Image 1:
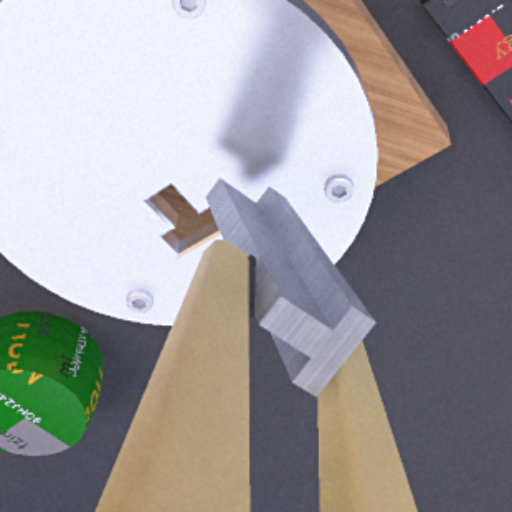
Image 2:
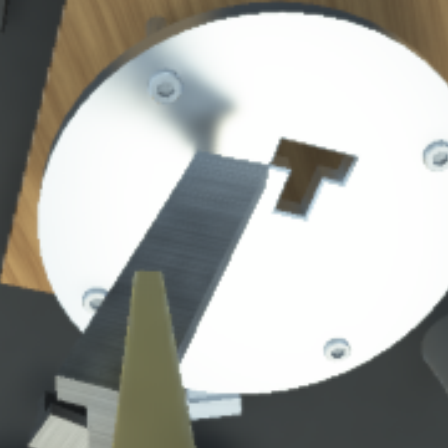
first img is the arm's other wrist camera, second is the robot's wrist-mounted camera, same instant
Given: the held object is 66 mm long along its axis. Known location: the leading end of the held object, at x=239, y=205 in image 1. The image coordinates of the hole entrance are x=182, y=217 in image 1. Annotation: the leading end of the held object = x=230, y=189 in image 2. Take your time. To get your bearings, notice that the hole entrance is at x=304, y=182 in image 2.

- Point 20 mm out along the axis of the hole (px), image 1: x=171, y=273
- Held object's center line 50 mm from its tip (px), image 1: x=286, y=293
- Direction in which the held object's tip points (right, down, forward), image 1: [-0.19, -0.32, 0.93]
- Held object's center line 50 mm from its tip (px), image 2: x=143, y=351
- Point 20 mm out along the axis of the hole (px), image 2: x=323, y=236
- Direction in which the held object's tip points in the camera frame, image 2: [0.34, -0.59, 0.74]
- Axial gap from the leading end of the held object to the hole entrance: 10 mm
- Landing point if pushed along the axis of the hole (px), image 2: x=224, y=165
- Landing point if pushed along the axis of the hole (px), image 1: x=241, y=180

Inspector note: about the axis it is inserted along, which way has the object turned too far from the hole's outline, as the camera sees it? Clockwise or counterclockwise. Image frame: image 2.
counterclockwise

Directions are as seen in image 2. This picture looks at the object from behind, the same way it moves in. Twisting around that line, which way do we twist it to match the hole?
Clockwise.

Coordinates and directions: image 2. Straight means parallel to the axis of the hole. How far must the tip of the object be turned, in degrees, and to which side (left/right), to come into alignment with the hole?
21.3 degrees, left

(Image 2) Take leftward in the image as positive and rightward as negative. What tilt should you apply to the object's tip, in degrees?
21.3°

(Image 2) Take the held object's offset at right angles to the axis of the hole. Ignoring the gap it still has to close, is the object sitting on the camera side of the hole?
Yes

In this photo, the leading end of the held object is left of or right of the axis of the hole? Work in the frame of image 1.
Right
